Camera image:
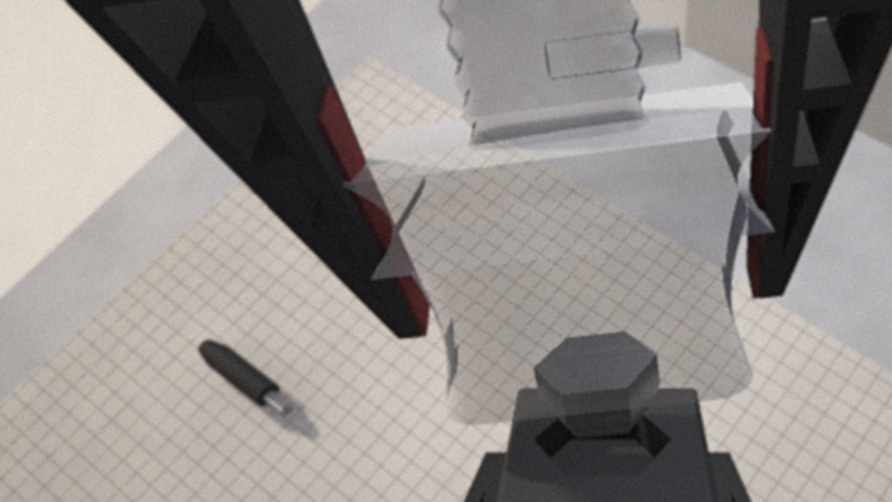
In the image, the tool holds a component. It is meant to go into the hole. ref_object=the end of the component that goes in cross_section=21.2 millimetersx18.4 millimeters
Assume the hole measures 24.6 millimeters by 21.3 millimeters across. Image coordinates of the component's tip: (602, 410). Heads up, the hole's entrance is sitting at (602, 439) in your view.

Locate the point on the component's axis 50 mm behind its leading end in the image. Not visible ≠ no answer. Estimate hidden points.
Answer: (557, 124)
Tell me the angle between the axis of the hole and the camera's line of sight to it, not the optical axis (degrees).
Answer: 56°
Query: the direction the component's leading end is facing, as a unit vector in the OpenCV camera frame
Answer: [0.12, 0.83, 0.54]
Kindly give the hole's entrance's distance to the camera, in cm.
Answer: 13.8 cm
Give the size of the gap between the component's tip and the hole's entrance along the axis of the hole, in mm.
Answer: 5 mm
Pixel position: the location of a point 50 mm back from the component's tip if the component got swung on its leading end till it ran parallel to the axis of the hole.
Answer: (601, 116)
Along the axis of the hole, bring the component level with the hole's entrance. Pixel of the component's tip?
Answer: (602, 433)
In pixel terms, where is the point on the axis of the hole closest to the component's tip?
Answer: (602, 416)
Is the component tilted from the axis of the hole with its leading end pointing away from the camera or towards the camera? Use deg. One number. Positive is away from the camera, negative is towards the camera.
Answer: 3
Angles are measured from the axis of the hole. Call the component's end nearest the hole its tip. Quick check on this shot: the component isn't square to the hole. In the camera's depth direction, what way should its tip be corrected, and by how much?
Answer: Toward the camera, 3°
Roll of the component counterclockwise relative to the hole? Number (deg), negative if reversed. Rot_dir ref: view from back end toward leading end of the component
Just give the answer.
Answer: 0
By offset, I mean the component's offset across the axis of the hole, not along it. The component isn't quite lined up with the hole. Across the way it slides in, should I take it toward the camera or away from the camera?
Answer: toward
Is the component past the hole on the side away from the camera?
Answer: Yes
